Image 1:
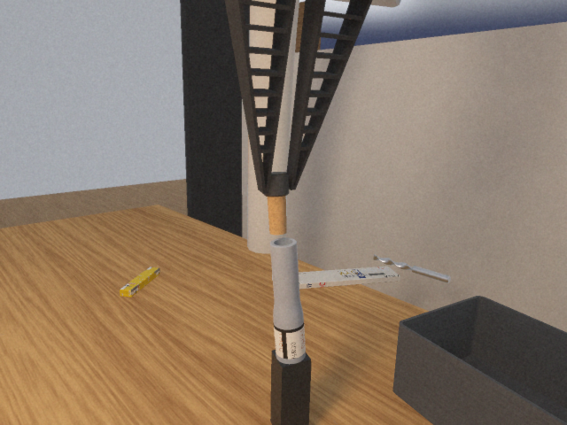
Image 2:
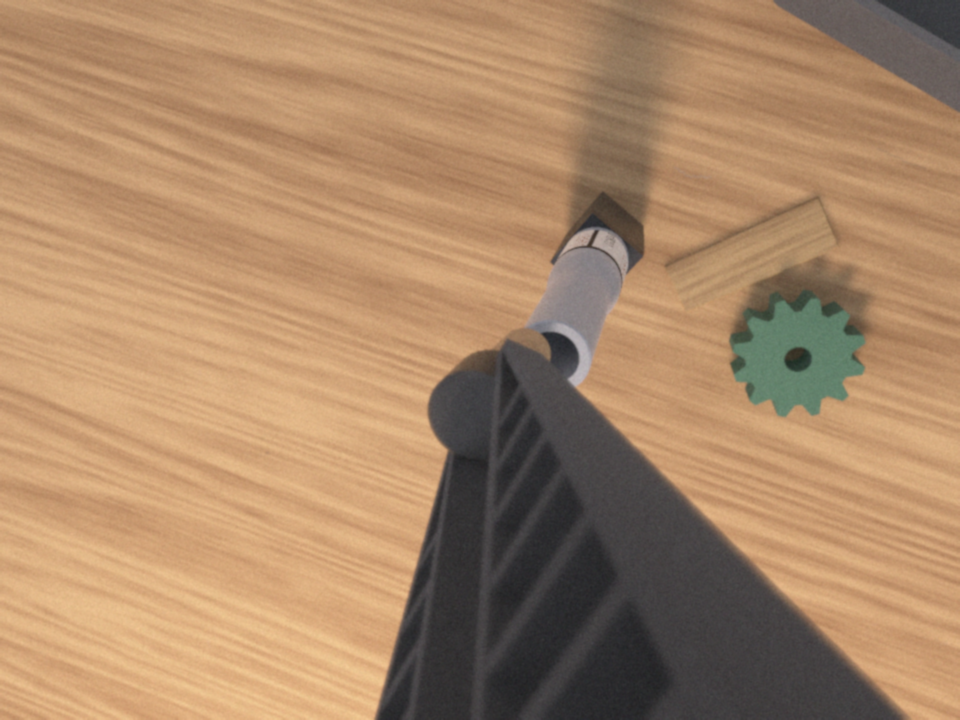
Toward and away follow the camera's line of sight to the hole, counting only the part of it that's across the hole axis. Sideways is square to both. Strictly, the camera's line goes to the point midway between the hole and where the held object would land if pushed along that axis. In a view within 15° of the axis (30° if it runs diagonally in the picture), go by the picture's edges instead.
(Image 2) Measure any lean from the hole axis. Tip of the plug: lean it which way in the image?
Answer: Left
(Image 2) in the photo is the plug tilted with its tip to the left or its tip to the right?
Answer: right
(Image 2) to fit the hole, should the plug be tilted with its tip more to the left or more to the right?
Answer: left
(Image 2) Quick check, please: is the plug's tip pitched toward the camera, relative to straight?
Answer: No
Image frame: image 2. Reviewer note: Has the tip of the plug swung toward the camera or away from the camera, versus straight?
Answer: The tip has swung 4.0° away from the camera.
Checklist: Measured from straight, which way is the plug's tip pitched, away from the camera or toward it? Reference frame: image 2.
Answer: The tip is pitched 4.0° away from the camera.
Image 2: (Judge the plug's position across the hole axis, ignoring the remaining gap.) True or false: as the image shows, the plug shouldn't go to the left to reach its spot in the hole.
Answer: True
